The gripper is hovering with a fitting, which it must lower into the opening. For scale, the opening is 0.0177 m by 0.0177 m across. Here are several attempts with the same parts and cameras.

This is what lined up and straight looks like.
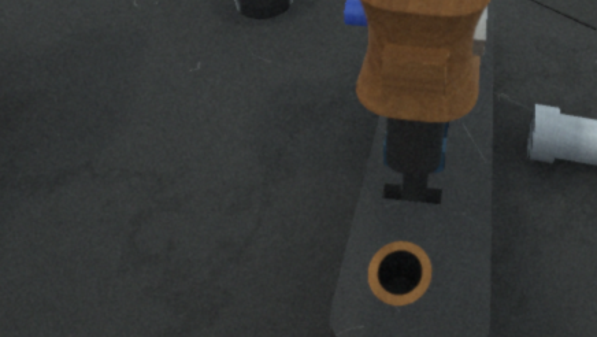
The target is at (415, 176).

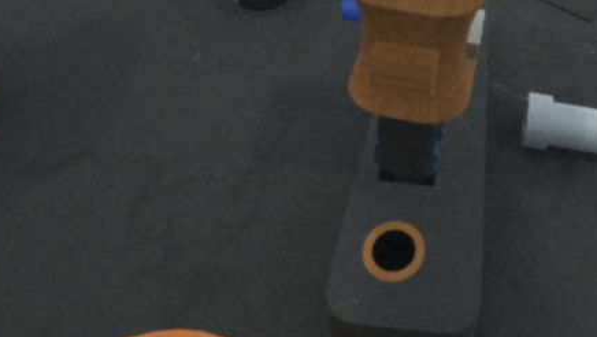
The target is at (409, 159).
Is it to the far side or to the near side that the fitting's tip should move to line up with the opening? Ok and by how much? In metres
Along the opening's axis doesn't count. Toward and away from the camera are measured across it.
Far side, 0.006 m
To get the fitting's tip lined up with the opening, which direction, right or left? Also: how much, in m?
0.000 m
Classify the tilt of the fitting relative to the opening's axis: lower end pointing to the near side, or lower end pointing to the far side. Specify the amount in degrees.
0°
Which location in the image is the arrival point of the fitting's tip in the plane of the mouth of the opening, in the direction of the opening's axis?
(408, 174)

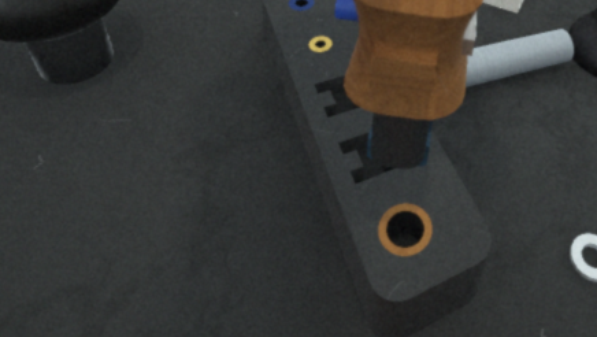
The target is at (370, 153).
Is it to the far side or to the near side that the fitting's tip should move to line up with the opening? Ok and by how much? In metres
Far side, 0.014 m
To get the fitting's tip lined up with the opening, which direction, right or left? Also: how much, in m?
Left, 0.009 m
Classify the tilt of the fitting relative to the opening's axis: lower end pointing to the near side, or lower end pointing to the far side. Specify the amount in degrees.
Near side, 2°
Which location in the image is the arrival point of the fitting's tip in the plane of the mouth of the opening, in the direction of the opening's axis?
(396, 191)

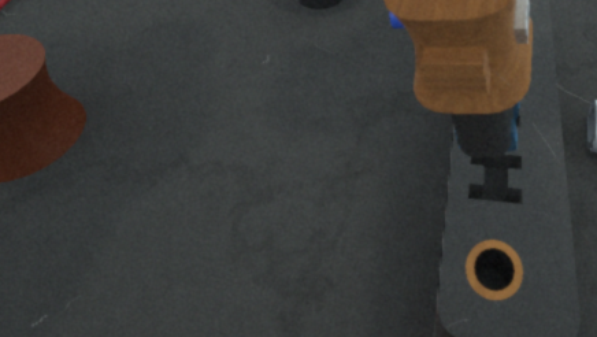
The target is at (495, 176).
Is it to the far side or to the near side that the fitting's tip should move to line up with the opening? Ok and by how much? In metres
0.000 m
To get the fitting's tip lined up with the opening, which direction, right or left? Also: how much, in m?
Right, 0.004 m
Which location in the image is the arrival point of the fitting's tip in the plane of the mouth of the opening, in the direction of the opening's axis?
(484, 173)

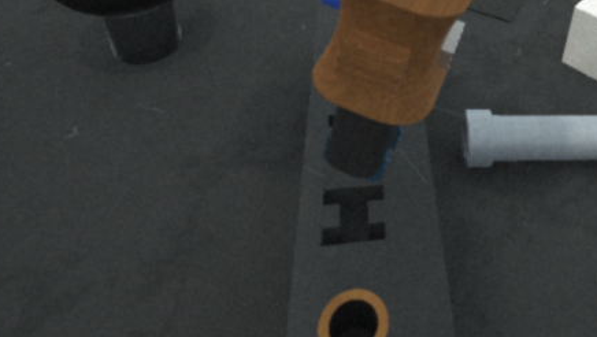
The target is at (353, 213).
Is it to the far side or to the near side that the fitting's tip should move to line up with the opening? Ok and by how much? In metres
Near side, 0.009 m
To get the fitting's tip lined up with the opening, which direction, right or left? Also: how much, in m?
Left, 0.002 m
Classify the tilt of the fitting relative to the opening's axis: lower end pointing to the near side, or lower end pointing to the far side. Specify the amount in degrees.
0°
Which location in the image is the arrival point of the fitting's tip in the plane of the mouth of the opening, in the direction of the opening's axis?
(361, 185)

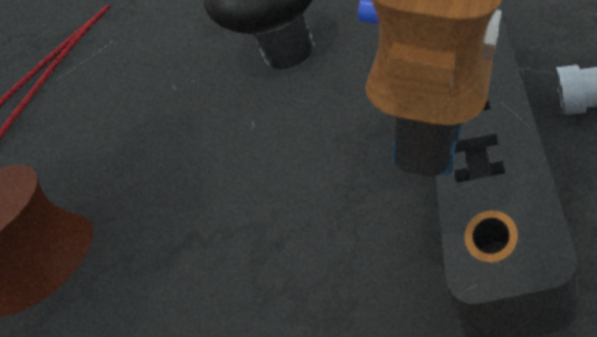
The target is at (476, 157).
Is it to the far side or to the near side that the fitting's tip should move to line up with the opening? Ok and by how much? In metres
Far side, 0.017 m
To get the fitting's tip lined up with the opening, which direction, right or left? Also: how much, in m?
Right, 0.016 m
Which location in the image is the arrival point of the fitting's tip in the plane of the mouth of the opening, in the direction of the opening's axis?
(443, 211)

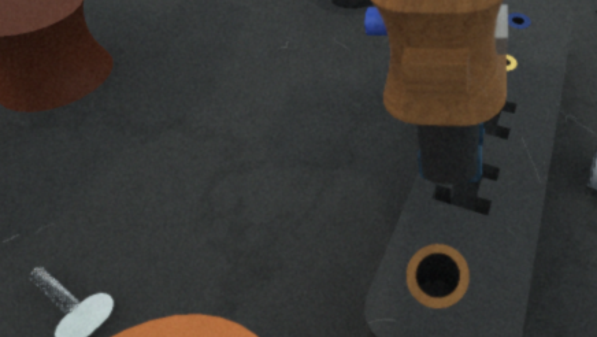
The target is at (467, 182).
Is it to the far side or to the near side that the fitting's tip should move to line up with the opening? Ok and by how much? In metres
Far side, 0.003 m
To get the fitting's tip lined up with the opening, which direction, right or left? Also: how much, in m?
Right, 0.005 m
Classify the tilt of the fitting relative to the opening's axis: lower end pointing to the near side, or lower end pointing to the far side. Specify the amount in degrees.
Near side, 2°
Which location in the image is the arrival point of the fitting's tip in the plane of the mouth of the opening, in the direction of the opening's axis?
(450, 188)
